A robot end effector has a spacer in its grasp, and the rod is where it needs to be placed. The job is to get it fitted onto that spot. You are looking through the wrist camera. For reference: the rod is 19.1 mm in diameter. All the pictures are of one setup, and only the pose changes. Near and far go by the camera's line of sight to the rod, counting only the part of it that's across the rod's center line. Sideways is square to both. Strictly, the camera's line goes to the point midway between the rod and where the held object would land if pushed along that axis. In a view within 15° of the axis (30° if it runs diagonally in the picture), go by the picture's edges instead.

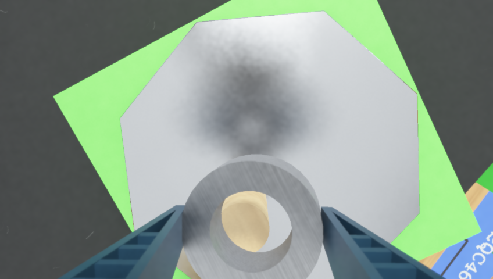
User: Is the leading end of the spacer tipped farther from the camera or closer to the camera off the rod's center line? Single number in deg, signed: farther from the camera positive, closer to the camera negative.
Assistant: 5

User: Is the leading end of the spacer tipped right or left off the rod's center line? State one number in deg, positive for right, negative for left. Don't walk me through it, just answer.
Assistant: 7

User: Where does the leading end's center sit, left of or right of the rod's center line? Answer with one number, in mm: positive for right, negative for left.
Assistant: 4

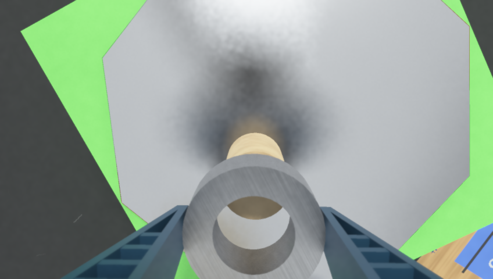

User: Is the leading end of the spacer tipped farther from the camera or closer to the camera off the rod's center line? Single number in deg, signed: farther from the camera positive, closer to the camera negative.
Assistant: -1

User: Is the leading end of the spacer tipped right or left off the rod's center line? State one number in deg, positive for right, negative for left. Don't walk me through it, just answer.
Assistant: 0

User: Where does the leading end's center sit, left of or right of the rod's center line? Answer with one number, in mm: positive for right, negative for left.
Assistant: -1

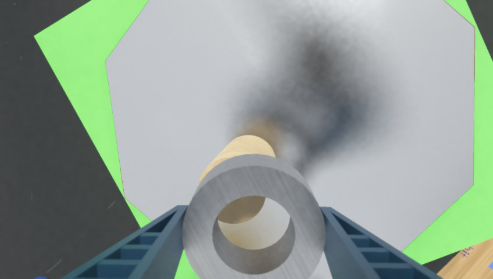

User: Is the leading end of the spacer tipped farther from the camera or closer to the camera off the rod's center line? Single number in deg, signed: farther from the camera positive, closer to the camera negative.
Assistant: 5

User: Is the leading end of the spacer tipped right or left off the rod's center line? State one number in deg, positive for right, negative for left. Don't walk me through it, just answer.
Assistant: -6

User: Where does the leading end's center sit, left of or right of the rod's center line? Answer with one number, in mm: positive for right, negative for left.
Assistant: 8

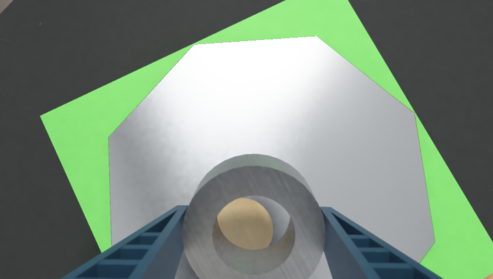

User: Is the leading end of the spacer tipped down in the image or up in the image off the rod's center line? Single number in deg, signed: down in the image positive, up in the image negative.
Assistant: -20

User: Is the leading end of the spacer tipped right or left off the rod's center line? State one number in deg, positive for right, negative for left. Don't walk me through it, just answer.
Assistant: 2

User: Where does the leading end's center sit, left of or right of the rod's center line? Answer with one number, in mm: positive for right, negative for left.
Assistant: 3

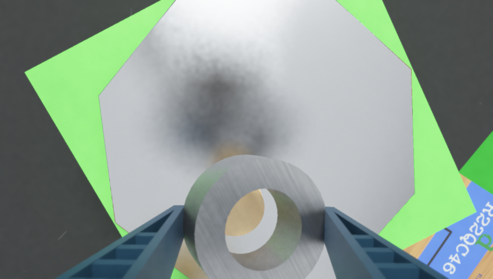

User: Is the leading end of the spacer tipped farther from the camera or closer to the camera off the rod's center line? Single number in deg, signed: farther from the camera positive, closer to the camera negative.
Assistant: 4

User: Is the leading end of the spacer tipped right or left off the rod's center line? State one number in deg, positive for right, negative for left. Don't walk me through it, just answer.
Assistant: -17

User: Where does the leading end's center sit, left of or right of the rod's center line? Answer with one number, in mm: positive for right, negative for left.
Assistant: 2

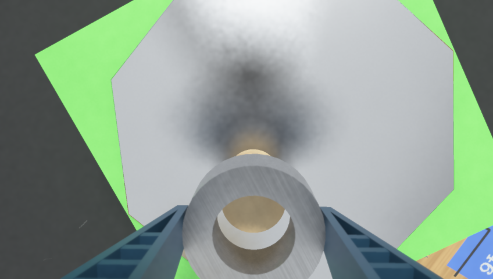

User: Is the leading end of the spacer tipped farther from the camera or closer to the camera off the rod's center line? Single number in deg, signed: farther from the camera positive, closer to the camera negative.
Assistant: 0

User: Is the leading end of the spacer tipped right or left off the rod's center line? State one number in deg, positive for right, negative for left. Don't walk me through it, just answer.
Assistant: 0

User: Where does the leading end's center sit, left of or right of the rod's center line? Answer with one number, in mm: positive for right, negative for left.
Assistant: 0

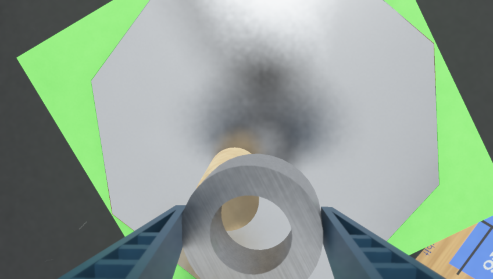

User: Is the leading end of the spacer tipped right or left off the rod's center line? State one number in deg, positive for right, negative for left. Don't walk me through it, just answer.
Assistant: 5

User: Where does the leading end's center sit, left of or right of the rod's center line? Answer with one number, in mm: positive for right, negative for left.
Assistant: 9

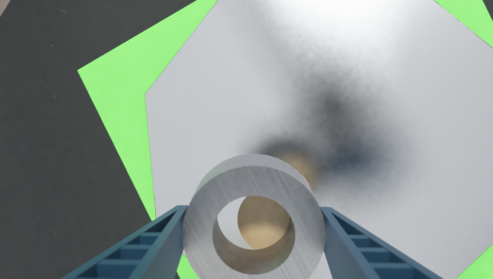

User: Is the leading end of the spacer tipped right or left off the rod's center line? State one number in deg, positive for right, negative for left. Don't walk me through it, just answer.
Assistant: -11

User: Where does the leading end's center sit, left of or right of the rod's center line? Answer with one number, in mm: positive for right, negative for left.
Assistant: -5
